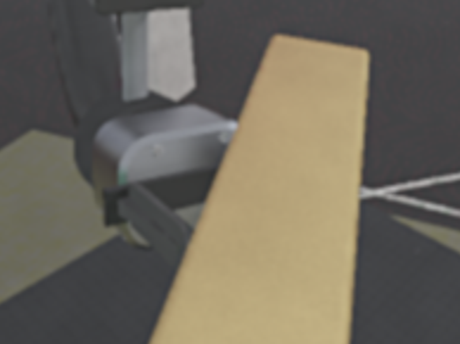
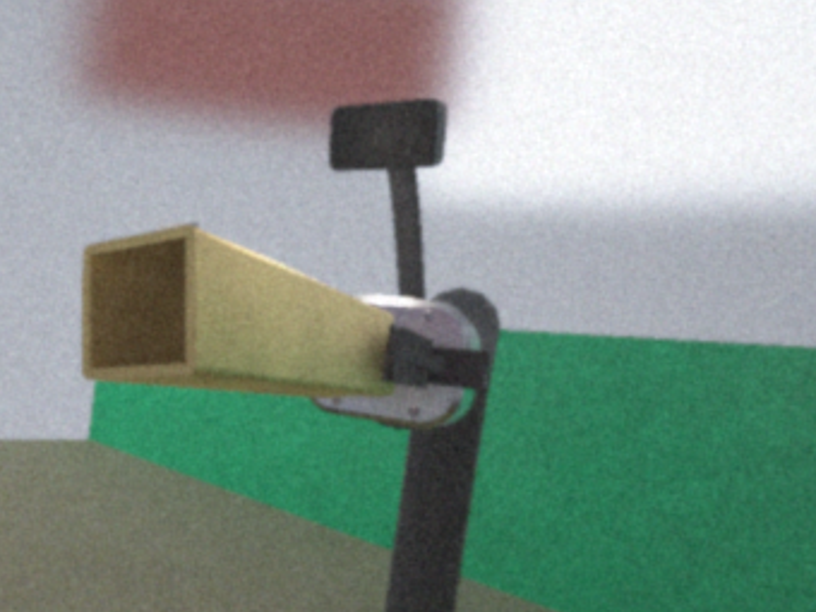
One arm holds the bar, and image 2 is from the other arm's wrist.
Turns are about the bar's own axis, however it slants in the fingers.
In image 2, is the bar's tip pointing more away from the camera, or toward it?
toward

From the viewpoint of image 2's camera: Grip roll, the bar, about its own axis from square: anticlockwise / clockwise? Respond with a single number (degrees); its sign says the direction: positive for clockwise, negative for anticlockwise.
-10
